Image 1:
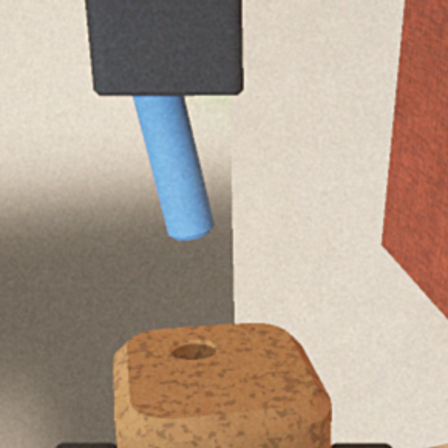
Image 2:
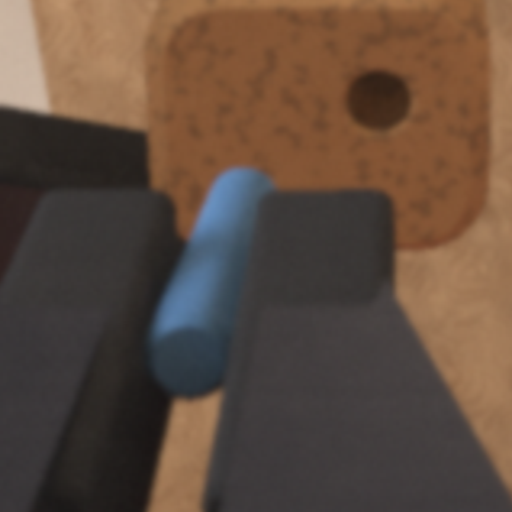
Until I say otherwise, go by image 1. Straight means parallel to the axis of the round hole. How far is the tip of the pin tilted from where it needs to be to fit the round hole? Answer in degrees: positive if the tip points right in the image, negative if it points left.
+11°
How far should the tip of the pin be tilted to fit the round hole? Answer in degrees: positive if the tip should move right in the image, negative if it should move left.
-11°
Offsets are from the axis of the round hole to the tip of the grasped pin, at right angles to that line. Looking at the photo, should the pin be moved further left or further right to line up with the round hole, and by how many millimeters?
Further left, 0.6 mm
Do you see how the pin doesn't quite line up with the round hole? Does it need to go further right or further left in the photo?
It needs to go further left.
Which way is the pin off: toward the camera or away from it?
Toward the camera, 11.1 mm.
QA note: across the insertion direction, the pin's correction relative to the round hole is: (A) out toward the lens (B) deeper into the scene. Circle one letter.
B
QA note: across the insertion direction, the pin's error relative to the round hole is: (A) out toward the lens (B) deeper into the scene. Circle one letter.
A
